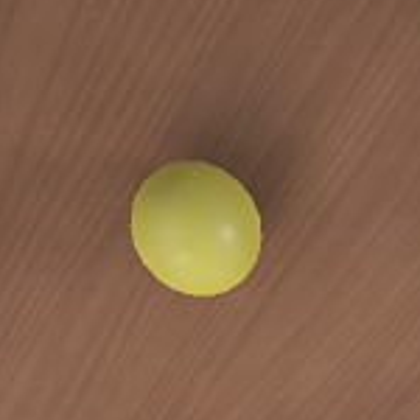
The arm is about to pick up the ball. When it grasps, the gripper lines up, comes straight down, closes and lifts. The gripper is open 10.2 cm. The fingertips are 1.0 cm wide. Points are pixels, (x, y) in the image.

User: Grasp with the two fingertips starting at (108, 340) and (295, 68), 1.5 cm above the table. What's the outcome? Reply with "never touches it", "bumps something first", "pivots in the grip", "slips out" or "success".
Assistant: success
